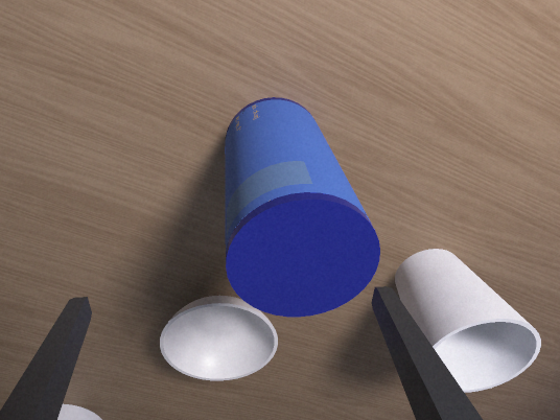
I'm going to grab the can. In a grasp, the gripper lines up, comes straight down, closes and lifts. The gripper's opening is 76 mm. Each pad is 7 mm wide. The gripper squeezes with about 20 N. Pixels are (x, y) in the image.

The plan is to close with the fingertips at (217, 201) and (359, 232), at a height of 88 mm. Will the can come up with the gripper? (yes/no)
yes
